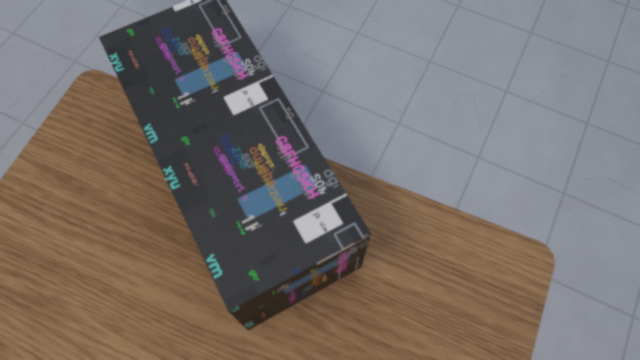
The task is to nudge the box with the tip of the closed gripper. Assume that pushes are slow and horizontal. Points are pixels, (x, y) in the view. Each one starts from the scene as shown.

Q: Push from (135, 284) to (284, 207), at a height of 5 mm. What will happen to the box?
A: It slides, and turns counterclockwise by about 30° (seen from above).

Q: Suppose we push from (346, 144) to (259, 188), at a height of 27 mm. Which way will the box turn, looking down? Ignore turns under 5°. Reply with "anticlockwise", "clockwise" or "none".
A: clockwise

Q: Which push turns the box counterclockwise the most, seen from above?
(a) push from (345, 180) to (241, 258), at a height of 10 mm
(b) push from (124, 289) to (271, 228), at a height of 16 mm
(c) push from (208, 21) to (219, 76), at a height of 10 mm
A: (b)

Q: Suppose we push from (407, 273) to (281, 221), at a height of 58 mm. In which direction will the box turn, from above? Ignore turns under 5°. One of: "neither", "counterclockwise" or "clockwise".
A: clockwise
